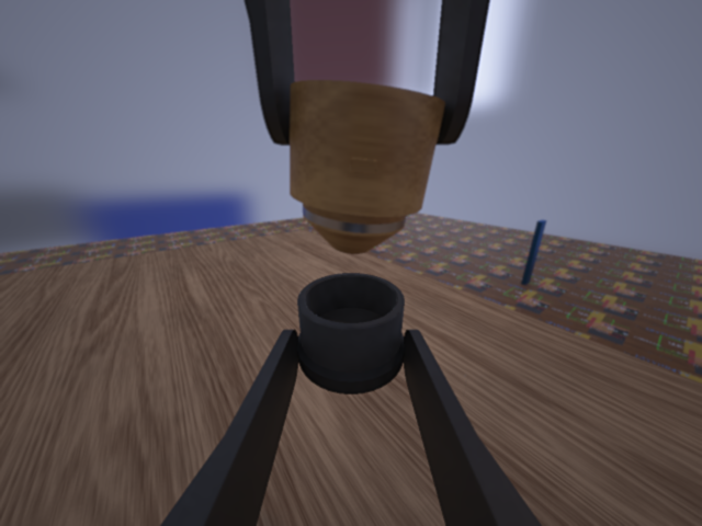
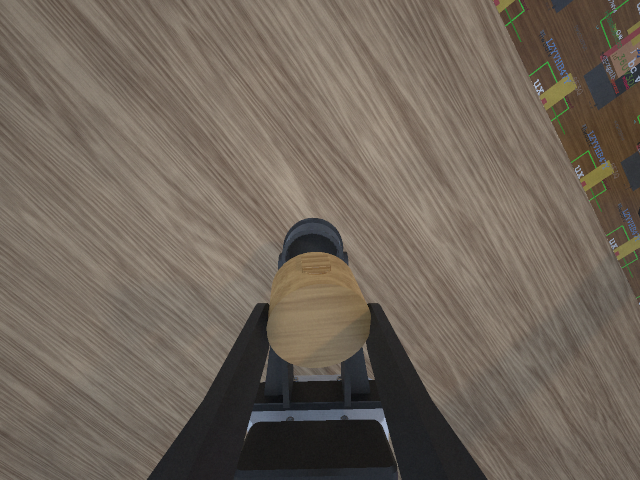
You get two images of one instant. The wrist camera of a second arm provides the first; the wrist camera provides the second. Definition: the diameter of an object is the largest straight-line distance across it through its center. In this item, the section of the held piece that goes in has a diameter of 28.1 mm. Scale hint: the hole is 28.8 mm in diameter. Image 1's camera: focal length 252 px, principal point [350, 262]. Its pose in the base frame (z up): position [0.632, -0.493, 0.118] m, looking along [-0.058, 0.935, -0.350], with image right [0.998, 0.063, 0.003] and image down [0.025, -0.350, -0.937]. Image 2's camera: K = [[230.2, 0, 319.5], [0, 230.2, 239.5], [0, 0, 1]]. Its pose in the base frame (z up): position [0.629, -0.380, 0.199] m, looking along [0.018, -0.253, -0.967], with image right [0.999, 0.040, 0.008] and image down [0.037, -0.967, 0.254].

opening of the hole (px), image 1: [351, 294]
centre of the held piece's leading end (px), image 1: [350, 245]
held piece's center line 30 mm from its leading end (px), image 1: [363, 130]
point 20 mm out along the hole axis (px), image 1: [350, 234]
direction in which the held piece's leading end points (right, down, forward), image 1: [-0.10, 0.88, 0.45]
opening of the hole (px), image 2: [312, 259]
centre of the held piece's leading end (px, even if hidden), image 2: [311, 273]
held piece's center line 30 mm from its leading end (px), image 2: [318, 315]
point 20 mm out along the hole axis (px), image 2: [311, 276]
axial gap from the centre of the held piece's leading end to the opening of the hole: 17 mm
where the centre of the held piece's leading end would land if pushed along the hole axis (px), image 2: [312, 259]
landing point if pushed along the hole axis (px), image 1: [350, 295]
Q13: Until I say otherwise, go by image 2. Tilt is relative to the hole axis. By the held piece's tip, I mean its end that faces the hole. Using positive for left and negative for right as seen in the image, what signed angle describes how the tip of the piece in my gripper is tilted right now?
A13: 6°
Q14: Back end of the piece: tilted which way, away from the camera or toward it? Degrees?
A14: Away from the camera, 3°
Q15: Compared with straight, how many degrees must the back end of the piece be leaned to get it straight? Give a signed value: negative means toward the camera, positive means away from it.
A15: -3°
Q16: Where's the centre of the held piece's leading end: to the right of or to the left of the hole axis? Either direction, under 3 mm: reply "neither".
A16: neither
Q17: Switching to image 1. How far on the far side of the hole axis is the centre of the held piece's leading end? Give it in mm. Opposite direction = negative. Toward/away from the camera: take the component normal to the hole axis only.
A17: 0
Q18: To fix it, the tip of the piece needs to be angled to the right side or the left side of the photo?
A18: It needs to be angled to the right side.
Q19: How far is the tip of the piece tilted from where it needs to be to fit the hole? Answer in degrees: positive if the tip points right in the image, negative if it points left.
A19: -6°
